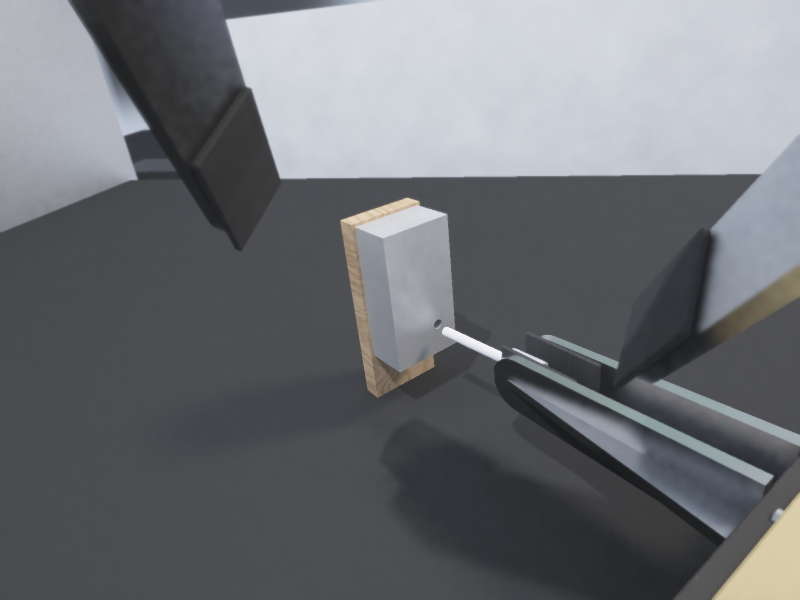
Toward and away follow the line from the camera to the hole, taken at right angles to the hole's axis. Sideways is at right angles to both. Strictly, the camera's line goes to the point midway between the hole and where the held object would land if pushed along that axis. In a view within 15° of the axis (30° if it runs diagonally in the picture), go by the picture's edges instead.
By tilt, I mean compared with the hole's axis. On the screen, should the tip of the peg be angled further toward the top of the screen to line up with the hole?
Yes
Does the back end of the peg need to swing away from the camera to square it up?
No
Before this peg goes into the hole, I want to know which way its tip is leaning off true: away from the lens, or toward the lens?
Toward the lens
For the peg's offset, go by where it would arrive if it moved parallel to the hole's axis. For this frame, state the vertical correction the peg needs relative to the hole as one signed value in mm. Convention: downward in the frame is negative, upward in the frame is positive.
+1.3 mm
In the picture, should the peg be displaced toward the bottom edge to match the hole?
No
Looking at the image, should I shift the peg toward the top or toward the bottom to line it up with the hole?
Shift it toward the top of the image.
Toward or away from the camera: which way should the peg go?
Toward the camera
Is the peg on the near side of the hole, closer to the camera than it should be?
No
